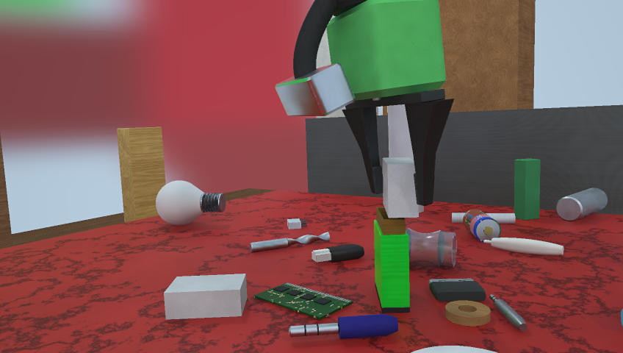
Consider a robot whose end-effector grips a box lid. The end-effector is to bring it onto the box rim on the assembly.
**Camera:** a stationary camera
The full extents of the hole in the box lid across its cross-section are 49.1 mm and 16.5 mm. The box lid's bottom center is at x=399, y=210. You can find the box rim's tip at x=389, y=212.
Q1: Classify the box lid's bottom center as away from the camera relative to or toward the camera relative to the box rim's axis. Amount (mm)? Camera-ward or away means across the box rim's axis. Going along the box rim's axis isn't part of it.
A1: Unclear from this view: probably between 24.0 mm toward and 8.0 mm toward. A closer look or another angle would help.

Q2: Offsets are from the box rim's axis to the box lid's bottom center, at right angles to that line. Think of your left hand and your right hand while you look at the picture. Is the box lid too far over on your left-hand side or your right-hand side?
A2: It's too far over on the right-hand side.

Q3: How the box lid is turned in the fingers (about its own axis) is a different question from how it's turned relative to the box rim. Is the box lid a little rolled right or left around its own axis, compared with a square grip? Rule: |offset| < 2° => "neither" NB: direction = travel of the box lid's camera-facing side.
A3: Left

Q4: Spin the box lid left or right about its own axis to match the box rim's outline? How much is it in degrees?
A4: 2° right
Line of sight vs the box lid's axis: 79°
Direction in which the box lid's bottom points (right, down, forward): [0.04, 0.99, 0.11]
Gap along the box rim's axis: 3.8 mm
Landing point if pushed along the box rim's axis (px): x=399, y=215
